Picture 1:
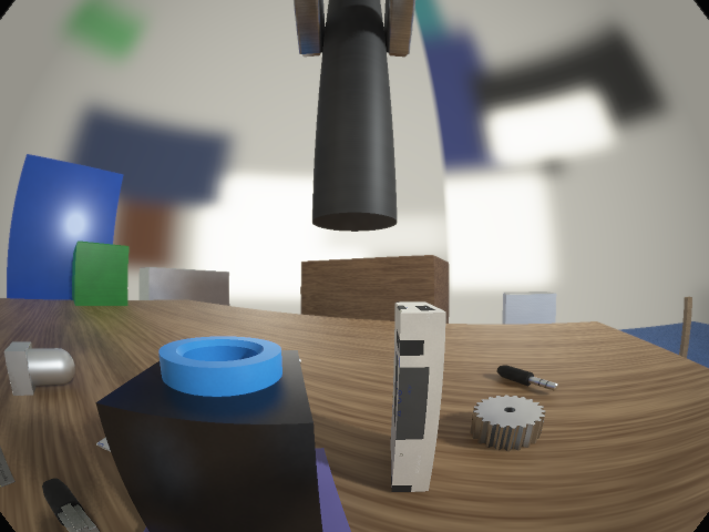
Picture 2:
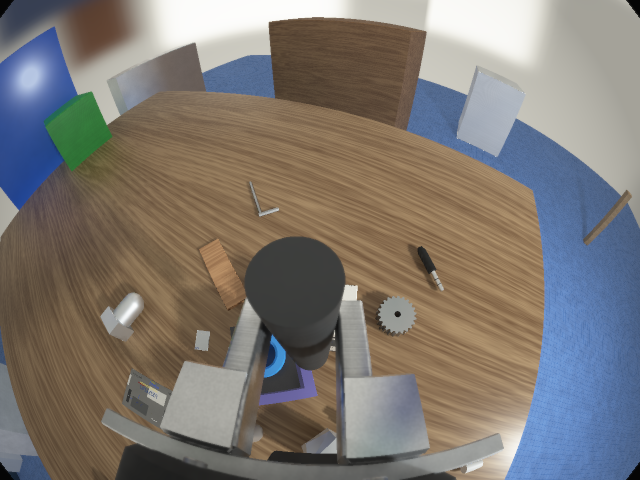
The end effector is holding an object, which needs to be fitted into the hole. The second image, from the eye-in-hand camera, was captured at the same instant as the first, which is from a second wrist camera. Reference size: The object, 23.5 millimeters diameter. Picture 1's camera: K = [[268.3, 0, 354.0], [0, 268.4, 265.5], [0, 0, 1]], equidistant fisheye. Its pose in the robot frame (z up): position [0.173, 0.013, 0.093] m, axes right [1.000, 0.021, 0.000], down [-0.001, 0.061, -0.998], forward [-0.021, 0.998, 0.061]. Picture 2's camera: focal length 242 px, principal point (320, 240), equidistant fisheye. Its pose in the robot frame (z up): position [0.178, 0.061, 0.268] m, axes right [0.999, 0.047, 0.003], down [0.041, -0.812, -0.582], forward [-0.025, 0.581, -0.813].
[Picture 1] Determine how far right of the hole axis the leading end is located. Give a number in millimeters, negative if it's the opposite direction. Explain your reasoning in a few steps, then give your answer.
Leading end at (354, 223), hole at (219, 348)
Gap along the axis ≈ 37.3 mm
Pushed straight in, it lands at (354, 358)
Its miss has a component of 136.0 px right
Scale that way ≈ 3.44 px/mm
Offset = 136.0 / 3.44 = 39.5 mm
=> 39.5
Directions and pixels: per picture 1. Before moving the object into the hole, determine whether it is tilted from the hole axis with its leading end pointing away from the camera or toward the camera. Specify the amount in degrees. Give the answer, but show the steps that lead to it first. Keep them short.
If it were straight, the object would be seen about 103° from end-on
It's seen about 103° from end-on
Its back end leans 103 - 103 = 0°
=> 0 degrees
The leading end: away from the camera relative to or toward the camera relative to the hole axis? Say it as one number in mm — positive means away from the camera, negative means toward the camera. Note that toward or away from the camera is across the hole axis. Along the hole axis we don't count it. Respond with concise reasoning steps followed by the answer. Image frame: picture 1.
Picture 1: leading end at (354, 223), hole at (219, 348)
Picture 2: leading end at (310, 352), hole at (260, 353)
Let g be the gap along the axis, d the offset away from picture 1's camera, and s the offset to the right in picture 1
s ≈ 39.5 mm
In picture 1 it looks 30.8 mm out along the axis: 0.97 g + 0.23 d - 0.06 s = 30.8
In picture 2 it looks -18.4 mm across the axis (down is positive): -0.7 d - 0.71 s = -18.4
Solving: g = 37.5 mm, d = -13.8 mm
=> -13.8
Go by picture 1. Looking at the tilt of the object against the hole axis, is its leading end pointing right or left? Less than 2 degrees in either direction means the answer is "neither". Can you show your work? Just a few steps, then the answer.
Leading end at (354, 223)
50 mm back along its center line: (354, 83)
If it were straight, that would be at (354, 83)
The difference has a component of 0.0 px left
At about 2.89 px/mm, that's 0.0 / 2.89 = 0.0 mm
Its back end leans asin(0.0 / 50) = 0° that way
=> neither
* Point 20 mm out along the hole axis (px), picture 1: (217, 284)
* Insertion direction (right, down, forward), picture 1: [0.00, 1.00, -0.06]
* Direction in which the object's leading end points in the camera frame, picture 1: [0.00, 1.00, -0.06]
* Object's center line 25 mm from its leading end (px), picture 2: (308, 346)
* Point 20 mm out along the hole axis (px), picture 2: (254, 349)
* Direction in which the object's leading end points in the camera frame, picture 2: [0.00, 0.58, 0.81]
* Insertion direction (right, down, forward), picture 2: [0.00, 0.58, 0.81]
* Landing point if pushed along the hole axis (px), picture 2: (311, 359)
